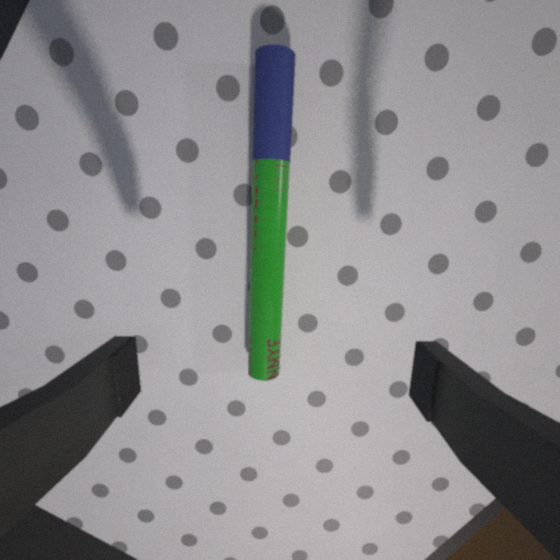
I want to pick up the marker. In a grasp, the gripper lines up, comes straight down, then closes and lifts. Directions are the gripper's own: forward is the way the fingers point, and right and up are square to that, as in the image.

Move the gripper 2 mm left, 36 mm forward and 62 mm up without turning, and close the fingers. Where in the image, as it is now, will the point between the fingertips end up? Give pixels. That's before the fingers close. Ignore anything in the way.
(275, 188)

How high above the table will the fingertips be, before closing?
14 mm

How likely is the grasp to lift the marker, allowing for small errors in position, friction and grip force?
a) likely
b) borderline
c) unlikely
b

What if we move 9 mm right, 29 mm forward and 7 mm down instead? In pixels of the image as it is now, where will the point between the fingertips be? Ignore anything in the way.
(296, 348)

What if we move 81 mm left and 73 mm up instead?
(2, 135)

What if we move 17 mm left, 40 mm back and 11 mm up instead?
(195, 415)

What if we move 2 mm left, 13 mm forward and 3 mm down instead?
(270, 357)

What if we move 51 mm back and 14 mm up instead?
(273, 441)

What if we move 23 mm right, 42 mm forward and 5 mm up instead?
(324, 313)
